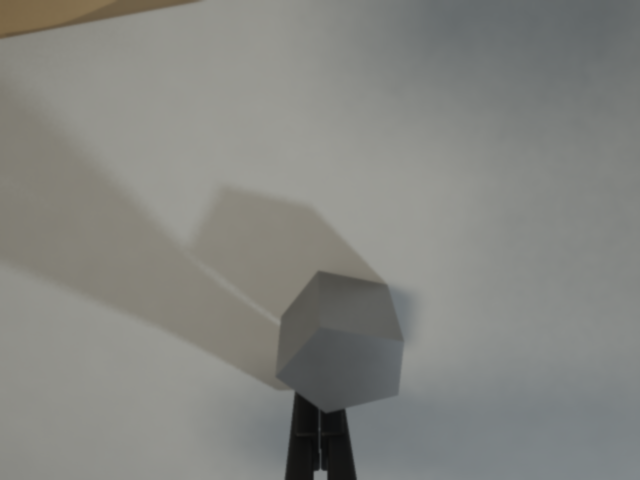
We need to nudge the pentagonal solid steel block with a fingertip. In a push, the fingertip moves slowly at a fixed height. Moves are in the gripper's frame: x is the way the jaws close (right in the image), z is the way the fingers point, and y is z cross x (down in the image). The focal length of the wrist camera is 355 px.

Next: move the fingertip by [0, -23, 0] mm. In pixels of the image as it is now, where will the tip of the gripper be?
[318, 361]

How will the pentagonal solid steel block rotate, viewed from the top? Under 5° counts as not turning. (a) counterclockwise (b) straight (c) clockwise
c
